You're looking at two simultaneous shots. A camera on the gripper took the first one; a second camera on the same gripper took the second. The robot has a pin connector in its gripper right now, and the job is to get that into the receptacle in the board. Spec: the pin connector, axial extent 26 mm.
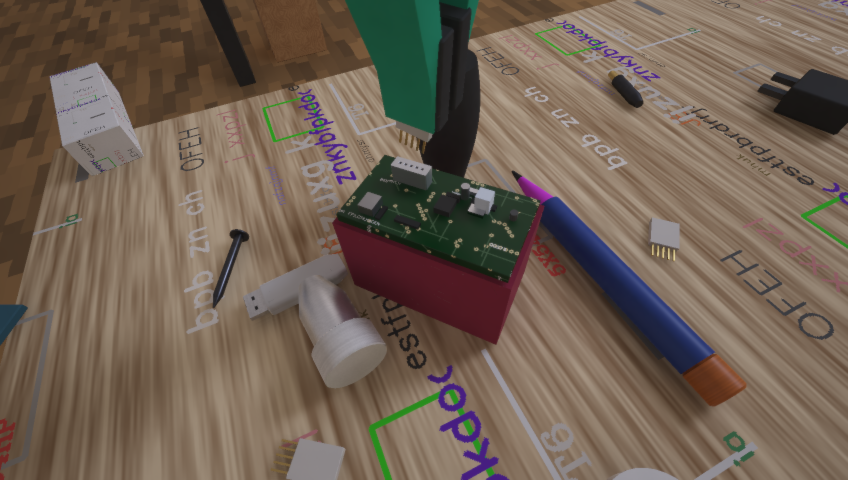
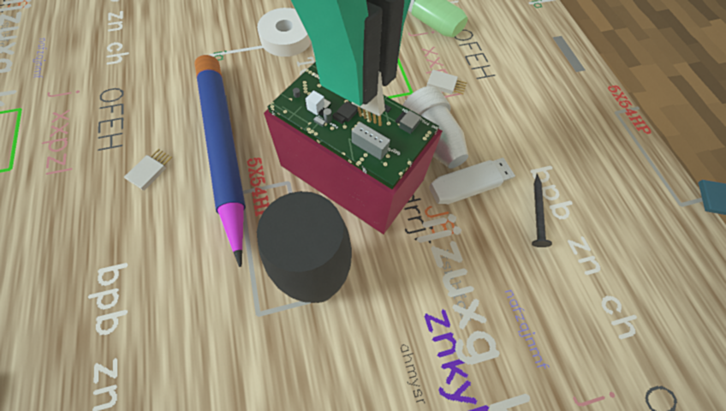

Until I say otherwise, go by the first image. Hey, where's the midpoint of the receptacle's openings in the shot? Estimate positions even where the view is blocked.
[411, 165]
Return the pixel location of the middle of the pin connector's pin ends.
[411, 147]
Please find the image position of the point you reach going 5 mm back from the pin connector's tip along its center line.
[412, 137]
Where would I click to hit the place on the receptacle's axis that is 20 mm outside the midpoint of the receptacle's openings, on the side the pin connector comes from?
[407, 124]
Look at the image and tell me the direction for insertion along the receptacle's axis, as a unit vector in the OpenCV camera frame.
[0.04, 0.61, 0.79]
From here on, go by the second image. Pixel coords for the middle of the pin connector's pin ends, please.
[370, 120]
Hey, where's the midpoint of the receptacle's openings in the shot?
[370, 135]
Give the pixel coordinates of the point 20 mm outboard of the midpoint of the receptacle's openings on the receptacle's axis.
[373, 104]
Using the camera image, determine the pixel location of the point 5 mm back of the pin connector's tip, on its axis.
[368, 111]
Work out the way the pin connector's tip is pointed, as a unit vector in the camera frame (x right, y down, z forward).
[0.14, 0.51, 0.85]
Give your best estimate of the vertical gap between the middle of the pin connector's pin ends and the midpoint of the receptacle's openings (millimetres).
9.7
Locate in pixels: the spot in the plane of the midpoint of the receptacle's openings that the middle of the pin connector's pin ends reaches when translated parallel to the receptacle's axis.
[369, 134]
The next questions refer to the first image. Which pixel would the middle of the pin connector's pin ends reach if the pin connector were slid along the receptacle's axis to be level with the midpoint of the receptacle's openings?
[413, 166]
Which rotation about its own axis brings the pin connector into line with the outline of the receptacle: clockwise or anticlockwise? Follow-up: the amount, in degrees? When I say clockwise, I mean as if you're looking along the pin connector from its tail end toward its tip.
2 degrees anticlockwise
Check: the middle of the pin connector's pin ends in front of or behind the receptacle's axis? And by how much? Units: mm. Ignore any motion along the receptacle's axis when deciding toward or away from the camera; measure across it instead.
0.4 mm in front
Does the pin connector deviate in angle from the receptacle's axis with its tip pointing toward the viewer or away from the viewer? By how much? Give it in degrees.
5 degrees away
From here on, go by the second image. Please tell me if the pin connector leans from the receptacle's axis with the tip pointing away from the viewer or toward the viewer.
Toward
